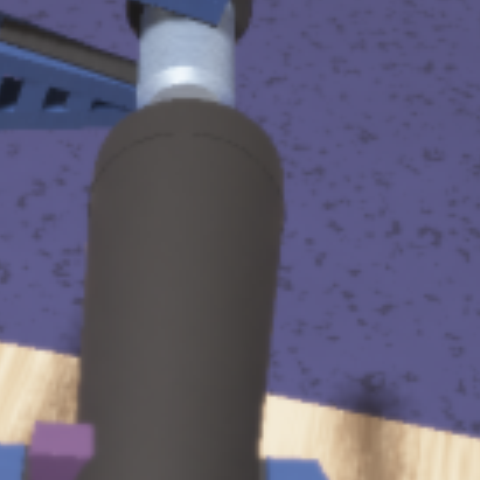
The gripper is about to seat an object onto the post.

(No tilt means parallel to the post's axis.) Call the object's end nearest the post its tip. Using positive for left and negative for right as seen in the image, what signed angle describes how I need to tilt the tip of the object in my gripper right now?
1.5°
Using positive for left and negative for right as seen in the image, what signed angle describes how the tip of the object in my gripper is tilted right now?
-1.5°
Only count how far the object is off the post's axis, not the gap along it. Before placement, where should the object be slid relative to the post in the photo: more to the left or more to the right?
It should be slid more to the left.
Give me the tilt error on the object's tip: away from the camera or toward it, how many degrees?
Away from the camera, 7.6°
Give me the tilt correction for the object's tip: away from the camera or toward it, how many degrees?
Toward the camera, 7.6°
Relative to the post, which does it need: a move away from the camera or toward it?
away
